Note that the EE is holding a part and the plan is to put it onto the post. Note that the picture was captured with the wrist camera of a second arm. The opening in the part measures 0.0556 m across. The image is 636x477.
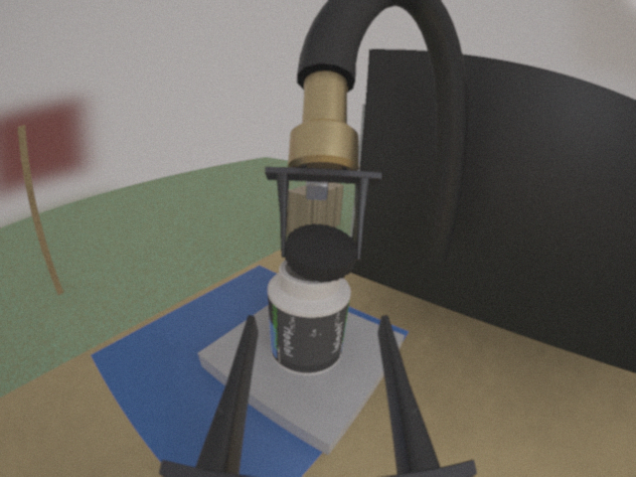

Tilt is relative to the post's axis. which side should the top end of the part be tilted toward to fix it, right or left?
left

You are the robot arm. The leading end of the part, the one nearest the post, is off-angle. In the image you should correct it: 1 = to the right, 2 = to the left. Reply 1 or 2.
1

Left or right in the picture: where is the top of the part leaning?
Right

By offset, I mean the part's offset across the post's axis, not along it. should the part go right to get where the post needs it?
no

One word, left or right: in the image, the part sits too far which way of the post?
right

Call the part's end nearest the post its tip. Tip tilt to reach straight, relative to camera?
12° toward the camera.

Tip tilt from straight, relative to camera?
12° away from the camera.

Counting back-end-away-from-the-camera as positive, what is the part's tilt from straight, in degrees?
-12 degrees
